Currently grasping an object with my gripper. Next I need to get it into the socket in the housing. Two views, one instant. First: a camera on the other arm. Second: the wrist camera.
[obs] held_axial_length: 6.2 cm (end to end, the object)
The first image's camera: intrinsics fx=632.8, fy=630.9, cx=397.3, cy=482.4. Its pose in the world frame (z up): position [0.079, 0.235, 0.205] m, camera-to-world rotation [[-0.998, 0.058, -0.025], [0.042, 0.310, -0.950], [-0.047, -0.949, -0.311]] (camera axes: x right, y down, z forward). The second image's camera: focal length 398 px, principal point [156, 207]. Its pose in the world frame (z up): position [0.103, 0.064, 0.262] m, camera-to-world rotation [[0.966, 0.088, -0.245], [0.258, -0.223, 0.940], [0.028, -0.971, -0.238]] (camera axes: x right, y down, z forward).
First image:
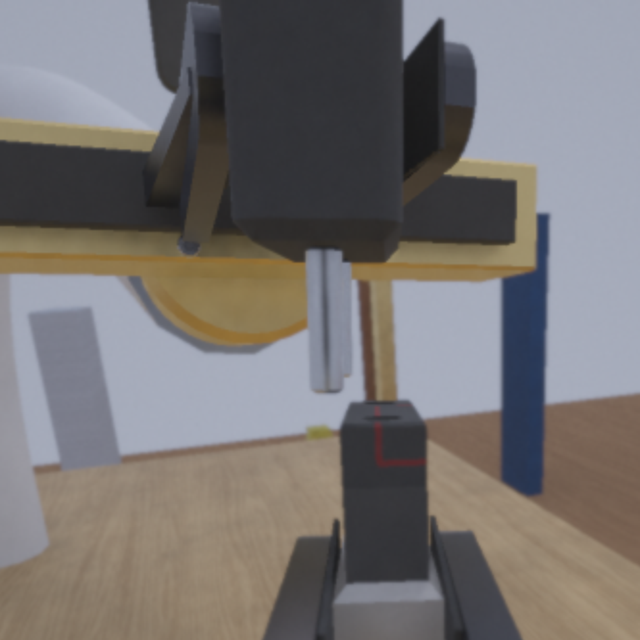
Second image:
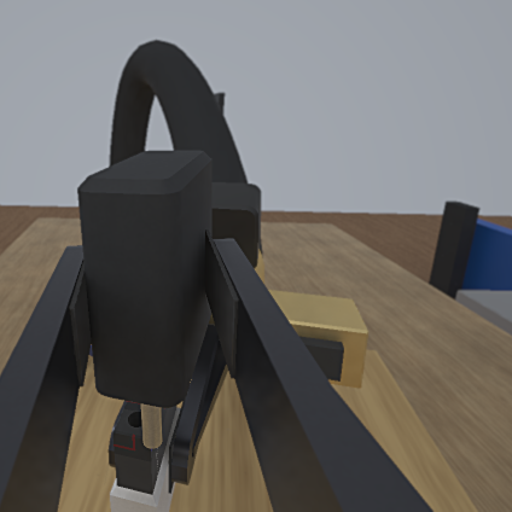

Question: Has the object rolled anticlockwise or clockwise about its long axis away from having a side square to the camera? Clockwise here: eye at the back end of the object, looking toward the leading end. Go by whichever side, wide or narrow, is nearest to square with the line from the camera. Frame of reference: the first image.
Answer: clockwise
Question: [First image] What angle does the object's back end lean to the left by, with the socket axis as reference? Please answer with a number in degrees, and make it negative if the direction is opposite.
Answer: -1.5
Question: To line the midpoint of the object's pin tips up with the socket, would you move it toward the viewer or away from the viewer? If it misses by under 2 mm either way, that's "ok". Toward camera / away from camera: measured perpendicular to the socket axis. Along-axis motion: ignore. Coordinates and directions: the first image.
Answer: toward
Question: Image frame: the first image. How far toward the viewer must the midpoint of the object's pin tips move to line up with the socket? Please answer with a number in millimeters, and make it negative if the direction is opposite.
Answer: 8.4
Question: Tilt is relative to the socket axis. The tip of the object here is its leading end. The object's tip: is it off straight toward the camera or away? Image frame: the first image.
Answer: Away, by 3.0°.
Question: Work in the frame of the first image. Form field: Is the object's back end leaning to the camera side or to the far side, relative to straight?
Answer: The back end leans 3.0° to the camera side.
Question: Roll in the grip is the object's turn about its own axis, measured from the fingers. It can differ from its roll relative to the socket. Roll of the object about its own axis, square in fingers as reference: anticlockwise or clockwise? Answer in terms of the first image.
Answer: clockwise
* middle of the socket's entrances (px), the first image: [381, 409]
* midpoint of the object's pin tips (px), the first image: [333, 383]
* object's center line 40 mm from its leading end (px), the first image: [326, 62]
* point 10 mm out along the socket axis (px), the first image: [379, 331]
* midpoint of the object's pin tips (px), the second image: [164, 411]
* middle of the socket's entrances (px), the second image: [148, 391]
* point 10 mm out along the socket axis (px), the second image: [146, 360]
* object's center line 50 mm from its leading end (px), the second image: [156, 216]
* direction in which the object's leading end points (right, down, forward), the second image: [0.04, 0.96, 0.27]
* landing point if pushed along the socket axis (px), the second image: [164, 420]
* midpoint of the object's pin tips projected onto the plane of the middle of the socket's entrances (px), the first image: [334, 405]
